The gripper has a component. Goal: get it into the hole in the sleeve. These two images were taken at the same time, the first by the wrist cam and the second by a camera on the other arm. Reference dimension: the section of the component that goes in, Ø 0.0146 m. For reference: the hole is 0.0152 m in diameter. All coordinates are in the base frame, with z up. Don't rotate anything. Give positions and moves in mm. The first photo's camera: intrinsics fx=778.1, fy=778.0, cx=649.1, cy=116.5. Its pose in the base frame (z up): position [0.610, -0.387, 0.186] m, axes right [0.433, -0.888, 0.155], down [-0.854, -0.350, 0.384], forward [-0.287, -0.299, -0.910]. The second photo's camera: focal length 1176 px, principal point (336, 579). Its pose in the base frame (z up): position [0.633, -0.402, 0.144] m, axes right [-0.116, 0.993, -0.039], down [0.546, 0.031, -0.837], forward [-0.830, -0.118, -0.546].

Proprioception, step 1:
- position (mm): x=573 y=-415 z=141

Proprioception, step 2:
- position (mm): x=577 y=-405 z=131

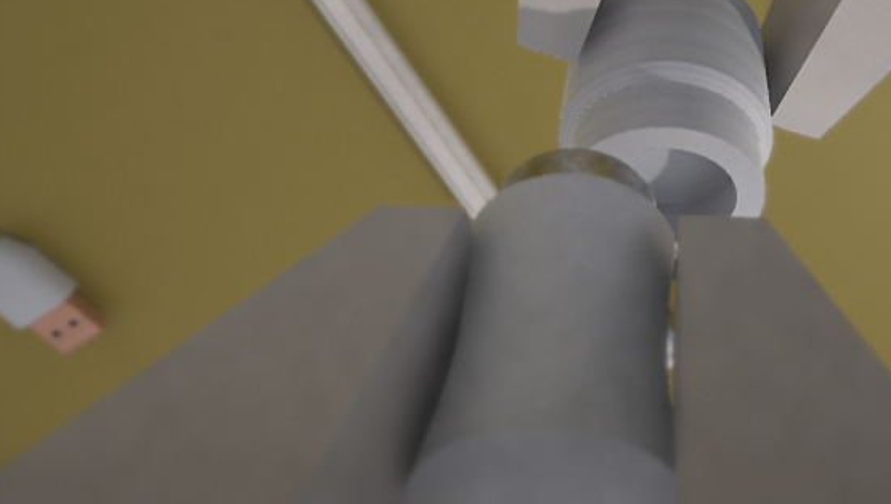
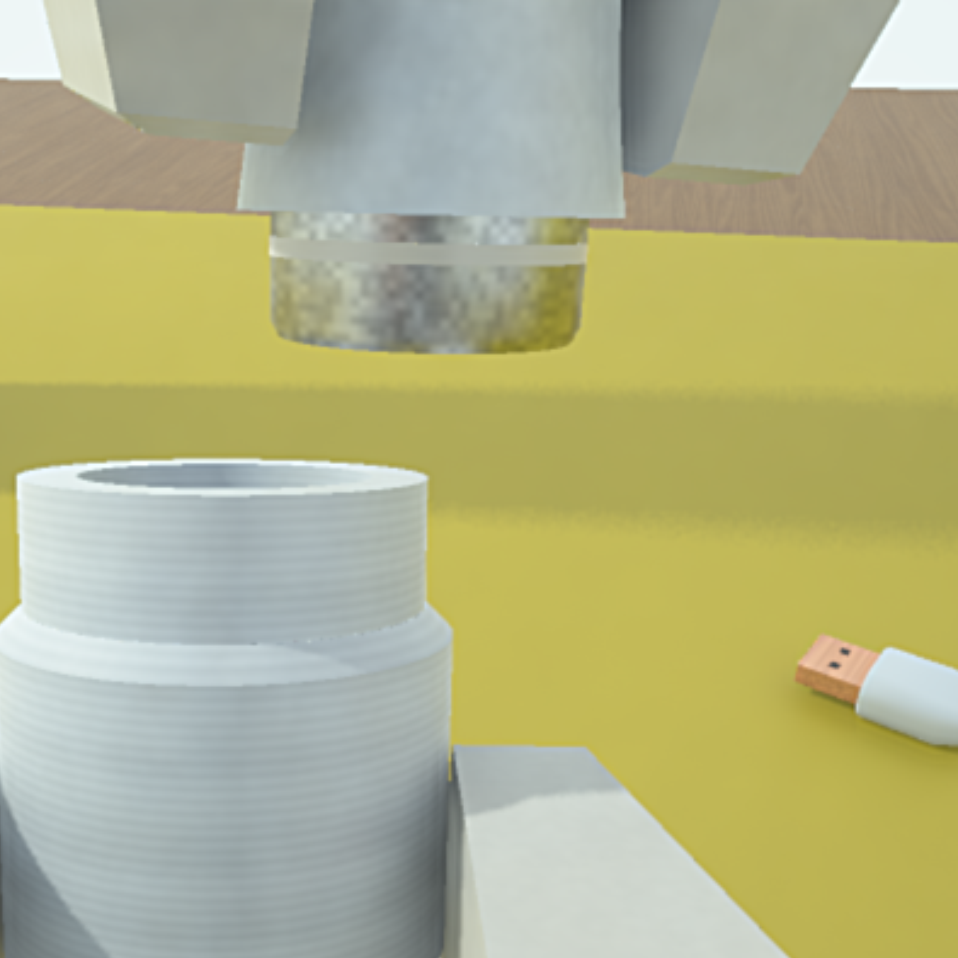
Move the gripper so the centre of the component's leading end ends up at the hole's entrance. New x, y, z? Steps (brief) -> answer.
Now at x=577 y=-405 z=131
Move by x=1 y=-10 z=-7
x: 577 + 1 = 578
y: -405 - 10 = -415
z: 131 - 7 = 124
Final answer: x=578 y=-415 z=124
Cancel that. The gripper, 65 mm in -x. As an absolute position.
x=512 y=-405 z=131
